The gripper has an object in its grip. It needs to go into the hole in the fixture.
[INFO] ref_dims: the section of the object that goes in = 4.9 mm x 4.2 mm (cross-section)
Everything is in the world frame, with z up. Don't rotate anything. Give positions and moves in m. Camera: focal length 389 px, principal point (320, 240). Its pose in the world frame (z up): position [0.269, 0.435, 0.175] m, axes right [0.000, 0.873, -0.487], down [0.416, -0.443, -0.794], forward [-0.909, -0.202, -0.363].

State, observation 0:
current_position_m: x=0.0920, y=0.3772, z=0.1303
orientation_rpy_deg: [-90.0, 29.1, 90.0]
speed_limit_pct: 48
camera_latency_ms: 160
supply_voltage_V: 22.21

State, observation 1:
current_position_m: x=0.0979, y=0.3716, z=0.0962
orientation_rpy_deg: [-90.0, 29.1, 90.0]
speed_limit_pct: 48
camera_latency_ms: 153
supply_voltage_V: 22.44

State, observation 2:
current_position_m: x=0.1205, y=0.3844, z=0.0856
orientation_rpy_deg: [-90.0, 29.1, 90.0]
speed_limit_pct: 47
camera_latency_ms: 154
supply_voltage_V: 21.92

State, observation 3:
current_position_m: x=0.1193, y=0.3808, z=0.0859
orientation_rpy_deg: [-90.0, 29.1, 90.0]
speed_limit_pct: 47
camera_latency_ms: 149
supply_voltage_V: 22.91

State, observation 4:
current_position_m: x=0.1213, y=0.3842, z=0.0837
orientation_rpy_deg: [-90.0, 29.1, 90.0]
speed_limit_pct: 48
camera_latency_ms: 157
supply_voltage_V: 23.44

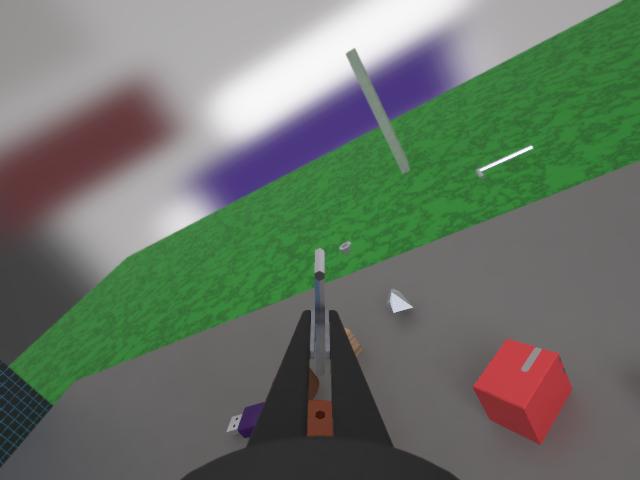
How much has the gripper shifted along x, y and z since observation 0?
x=0.0293, y=0.0070, z=-0.0466
